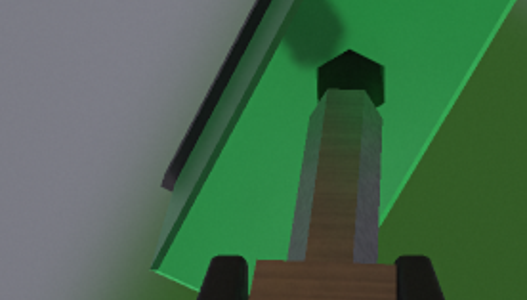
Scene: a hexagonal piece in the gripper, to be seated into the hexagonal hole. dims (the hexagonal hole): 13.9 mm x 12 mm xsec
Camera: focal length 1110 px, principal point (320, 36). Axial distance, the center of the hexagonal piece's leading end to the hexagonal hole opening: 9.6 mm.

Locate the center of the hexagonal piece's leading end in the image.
(346, 117)
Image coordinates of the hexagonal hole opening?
(350, 85)
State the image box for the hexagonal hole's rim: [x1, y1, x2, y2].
[316, 50, 385, 120]
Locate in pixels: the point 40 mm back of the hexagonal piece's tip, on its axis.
(332, 260)
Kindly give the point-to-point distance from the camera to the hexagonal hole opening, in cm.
19.7 cm
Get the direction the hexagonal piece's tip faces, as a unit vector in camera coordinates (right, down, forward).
[0.07, -0.42, 0.90]
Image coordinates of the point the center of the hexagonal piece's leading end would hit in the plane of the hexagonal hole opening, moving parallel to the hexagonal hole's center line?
(345, 96)
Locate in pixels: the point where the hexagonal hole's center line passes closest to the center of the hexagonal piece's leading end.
(351, 106)
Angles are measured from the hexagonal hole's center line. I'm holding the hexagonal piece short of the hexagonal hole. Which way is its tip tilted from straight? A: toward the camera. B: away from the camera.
A
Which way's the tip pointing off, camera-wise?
Toward the camera.
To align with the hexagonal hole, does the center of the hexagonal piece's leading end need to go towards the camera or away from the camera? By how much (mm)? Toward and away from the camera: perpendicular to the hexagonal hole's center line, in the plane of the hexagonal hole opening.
Towards, 2 mm
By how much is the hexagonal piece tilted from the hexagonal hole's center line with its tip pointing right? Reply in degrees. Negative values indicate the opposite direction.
+4
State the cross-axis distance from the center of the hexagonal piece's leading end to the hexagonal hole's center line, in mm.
2 mm
